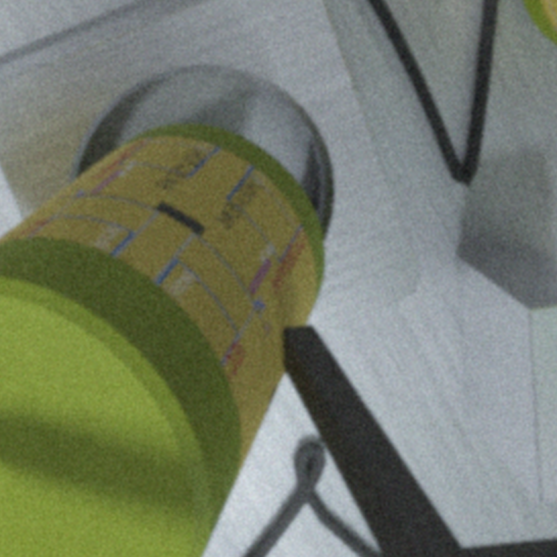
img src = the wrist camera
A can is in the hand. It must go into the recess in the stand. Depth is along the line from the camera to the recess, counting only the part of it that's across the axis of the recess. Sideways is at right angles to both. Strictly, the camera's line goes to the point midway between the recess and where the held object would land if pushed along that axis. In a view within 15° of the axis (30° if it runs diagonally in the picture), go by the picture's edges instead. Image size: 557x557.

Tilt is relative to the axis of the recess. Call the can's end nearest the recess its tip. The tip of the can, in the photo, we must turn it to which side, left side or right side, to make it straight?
left

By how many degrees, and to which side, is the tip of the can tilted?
30° to the right

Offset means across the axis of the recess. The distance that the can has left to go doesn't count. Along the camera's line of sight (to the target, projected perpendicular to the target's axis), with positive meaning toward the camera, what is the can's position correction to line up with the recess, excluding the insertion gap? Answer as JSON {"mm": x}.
{"mm": 3.9}

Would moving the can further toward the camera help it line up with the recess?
Yes

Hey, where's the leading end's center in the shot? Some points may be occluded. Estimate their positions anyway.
(203, 236)

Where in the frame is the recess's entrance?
(202, 198)

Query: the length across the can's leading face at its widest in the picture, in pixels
234 px

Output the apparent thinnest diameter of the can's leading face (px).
192 px

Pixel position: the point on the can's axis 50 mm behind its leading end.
(120, 339)

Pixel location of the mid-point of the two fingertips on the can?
(91, 365)

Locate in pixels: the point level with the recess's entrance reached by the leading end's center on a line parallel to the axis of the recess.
(193, 218)

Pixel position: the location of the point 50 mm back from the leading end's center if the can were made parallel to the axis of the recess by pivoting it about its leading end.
(247, 323)
